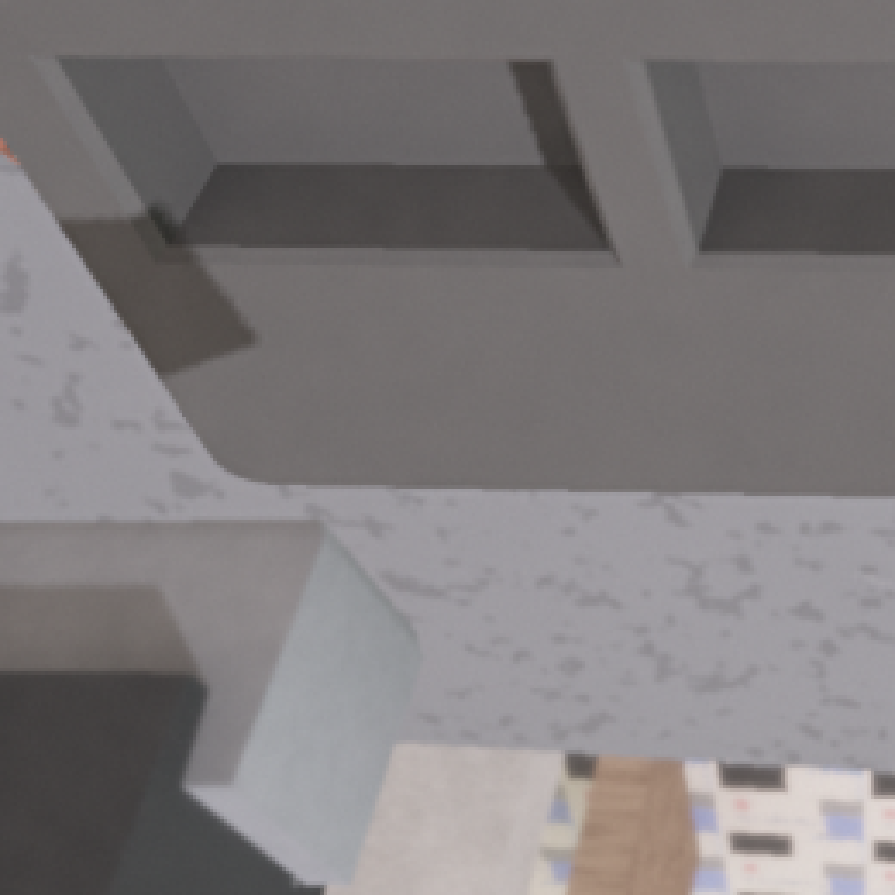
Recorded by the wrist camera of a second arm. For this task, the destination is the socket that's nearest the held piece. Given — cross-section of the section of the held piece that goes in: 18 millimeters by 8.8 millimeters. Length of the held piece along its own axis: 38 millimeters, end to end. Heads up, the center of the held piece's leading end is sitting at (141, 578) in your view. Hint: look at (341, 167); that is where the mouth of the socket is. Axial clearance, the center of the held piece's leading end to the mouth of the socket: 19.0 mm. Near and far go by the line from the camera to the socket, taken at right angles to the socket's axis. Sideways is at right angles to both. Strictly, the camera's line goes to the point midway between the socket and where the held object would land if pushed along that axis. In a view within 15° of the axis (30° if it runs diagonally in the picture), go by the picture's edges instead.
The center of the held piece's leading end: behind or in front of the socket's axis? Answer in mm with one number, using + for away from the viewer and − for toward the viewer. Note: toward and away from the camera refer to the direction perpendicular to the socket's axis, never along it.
2
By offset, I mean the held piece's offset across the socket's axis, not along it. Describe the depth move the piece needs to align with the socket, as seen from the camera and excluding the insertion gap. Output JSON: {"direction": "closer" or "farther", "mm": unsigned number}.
{"direction": "closer", "mm": 2}
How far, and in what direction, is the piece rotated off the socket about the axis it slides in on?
2 degrees counterclockwise
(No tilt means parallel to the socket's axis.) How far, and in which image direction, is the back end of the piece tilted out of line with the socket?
3° to the right
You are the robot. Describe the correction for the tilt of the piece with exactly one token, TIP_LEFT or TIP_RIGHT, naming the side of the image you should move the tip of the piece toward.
TIP_RIGHT
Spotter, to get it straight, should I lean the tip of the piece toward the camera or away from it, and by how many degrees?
Away from the camera, 4°
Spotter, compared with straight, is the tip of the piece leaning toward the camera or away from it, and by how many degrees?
Toward the camera, 4°
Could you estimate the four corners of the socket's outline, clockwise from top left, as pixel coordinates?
(48, 66), (542, 69), (607, 260), (162, 255)
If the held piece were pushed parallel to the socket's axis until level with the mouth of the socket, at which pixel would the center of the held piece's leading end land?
(335, 200)
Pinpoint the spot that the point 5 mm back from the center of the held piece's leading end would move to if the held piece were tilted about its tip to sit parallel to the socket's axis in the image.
(74, 708)
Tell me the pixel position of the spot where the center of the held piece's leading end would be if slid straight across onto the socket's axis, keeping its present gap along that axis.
(143, 547)
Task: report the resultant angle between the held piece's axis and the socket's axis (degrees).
5
